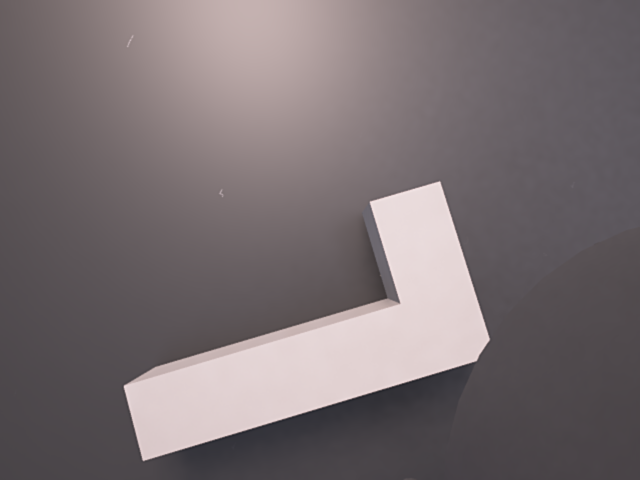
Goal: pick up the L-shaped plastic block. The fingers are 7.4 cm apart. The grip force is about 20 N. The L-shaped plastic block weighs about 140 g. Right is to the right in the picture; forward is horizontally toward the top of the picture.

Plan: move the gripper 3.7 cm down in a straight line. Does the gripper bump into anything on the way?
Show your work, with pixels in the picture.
Path of the gripper's tip: (518, 383) to (471, 356)
Height above the table: 7.5 cm to 3.8 cm
Nothing is in the way.
Answer: No
